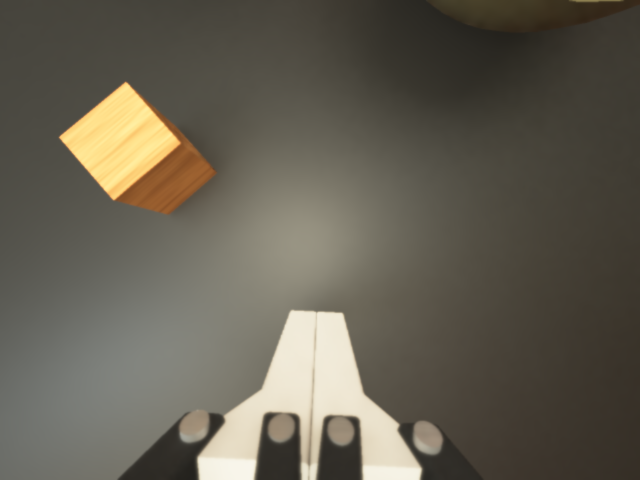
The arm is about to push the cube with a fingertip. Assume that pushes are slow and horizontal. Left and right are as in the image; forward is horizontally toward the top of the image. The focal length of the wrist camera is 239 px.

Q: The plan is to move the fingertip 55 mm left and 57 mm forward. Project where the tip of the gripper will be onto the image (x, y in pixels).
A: (169, 175)

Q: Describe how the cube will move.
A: It slides along with almost no turn.

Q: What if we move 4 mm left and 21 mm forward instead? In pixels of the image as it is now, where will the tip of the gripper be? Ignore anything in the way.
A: (305, 272)
